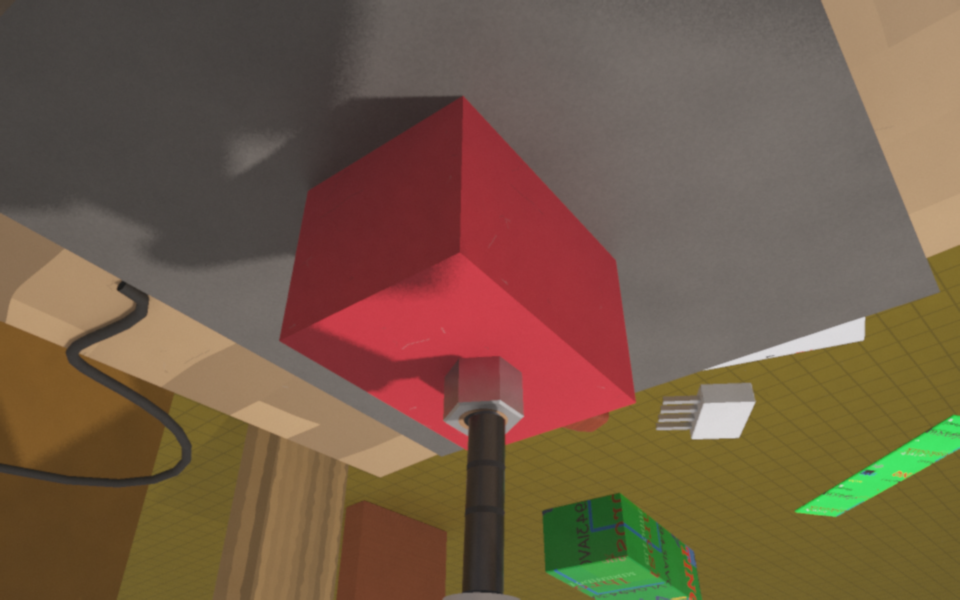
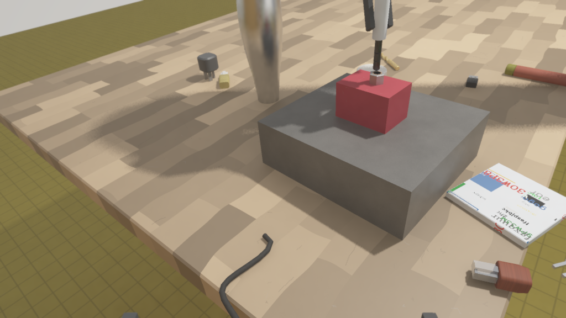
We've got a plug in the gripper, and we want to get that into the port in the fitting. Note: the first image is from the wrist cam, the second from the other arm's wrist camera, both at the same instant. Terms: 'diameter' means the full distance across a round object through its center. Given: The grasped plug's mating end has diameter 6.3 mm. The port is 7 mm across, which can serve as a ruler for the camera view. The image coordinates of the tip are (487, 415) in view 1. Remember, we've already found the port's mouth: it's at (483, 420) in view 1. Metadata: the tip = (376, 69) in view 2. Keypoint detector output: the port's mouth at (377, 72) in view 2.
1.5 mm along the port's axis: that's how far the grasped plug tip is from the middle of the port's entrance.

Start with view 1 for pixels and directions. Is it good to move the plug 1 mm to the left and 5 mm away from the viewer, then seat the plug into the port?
Not yet. Tilt the plug's tail end 4 deg toward the viewer, pivoting on its tip. Then make that move, and guide it straight in.
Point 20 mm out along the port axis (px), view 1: (483, 531)
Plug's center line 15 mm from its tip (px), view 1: (485, 502)
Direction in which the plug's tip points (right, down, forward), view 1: [0.03, -0.84, 0.54]
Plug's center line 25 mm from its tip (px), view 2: (378, 43)
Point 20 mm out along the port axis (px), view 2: (379, 51)
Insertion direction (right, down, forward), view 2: [0.08, 0.81, 0.58]
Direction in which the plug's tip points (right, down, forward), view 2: [0.09, 0.76, 0.64]
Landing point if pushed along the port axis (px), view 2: (376, 71)
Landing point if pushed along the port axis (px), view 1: (487, 408)
